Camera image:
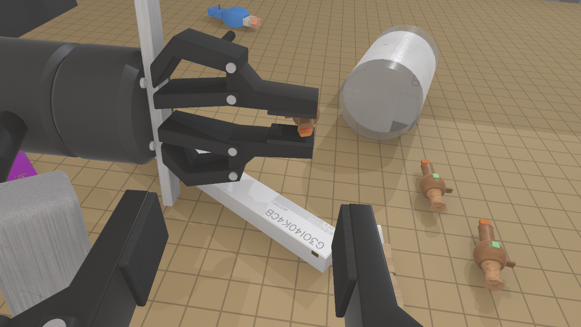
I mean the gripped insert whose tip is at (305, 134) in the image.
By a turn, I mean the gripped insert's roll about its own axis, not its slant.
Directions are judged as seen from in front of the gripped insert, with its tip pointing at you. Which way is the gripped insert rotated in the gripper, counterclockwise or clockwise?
counterclockwise

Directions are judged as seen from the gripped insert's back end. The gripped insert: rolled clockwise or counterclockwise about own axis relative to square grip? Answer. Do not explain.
clockwise

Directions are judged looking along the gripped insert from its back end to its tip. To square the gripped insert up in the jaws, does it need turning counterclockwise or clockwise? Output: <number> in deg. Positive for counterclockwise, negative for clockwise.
14.4

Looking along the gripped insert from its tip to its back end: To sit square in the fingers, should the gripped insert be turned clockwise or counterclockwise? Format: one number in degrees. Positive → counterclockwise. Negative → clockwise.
-14.4
